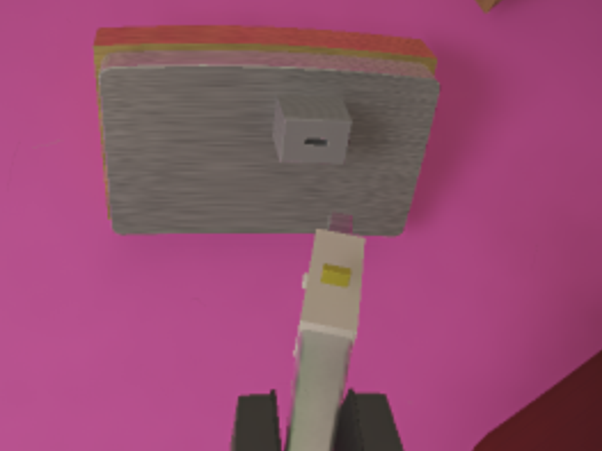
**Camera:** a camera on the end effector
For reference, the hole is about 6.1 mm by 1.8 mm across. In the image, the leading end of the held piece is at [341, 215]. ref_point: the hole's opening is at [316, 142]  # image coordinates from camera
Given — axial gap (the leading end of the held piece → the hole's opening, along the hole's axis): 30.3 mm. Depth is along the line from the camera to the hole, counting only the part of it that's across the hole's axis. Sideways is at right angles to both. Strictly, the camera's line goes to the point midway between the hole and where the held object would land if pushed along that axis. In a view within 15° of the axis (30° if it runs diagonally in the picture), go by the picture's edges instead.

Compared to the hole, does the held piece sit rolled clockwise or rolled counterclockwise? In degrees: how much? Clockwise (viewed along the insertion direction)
Hard to tell from this view: probably between 23° clockwise and 6° counterclockwise. A closer look or another angle would help.
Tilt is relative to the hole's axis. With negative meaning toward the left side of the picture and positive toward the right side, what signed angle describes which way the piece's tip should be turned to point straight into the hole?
-14°
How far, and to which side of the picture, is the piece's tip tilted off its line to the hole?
14° to the right
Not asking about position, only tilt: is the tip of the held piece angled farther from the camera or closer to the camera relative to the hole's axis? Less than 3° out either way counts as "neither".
Farther
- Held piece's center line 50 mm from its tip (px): [319, 379]
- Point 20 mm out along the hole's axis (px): [331, 184]
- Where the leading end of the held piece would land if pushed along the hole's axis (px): [317, 146]
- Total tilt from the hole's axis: 16°
